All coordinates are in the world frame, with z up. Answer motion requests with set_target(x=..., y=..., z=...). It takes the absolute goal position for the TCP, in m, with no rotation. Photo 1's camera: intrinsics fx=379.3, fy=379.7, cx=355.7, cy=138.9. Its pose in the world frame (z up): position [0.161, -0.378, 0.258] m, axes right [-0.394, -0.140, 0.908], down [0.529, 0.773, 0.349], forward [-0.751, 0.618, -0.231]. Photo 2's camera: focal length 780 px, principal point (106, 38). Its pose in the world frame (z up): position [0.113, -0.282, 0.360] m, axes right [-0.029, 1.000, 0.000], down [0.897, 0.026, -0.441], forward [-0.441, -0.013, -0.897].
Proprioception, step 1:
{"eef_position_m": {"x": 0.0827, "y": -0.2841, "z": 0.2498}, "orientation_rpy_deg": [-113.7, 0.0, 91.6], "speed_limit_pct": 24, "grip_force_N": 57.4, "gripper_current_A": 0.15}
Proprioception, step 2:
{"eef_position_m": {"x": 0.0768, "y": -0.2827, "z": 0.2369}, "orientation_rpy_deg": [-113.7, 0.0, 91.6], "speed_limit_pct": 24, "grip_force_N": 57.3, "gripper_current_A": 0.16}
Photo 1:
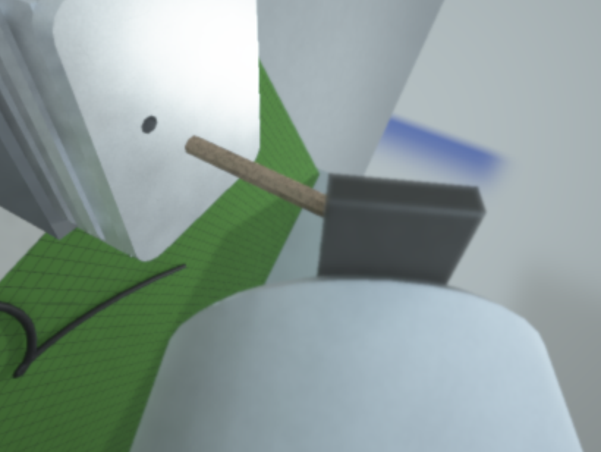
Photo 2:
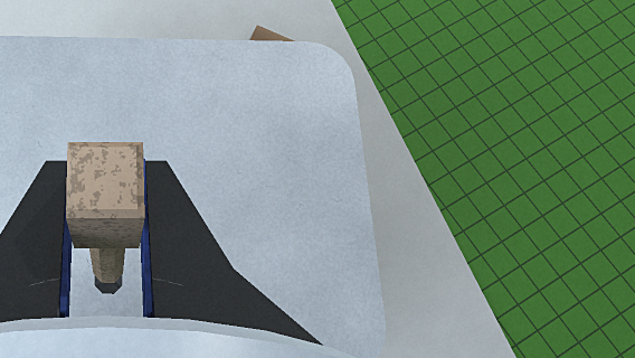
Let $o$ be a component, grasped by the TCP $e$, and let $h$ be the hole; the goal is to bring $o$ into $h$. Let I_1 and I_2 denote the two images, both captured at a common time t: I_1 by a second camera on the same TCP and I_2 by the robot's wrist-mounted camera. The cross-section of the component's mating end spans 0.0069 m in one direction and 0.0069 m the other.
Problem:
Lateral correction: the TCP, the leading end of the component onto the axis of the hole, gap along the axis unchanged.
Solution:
set_target(x=0.0762, y=-0.2826, z=0.2369)

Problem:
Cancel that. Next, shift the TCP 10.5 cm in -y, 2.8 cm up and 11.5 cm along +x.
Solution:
set_target(x=0.1918, y=-0.3877, z=0.2649)

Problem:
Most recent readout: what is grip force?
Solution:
57.3 N
